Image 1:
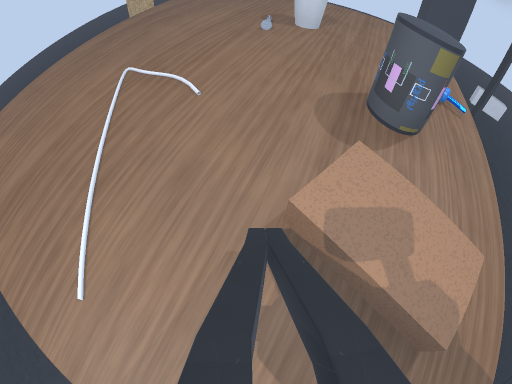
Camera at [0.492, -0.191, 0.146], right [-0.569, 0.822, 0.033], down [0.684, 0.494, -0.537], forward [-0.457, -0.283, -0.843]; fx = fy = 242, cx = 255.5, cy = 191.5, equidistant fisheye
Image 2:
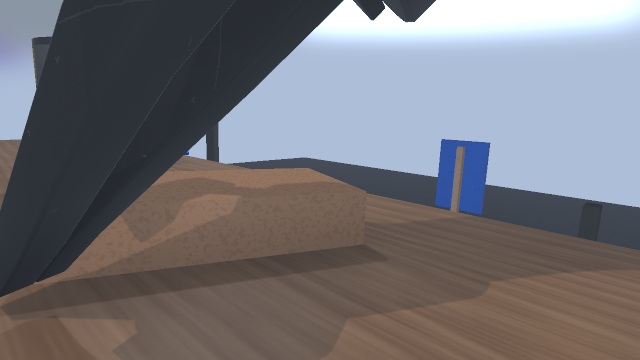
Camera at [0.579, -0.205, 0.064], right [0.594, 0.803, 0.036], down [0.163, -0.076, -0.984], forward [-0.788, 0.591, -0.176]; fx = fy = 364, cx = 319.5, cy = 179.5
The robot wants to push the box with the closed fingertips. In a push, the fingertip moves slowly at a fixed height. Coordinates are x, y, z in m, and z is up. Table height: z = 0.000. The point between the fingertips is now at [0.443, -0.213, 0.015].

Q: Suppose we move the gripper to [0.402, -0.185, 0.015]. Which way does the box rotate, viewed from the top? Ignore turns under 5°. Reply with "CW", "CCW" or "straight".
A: CW
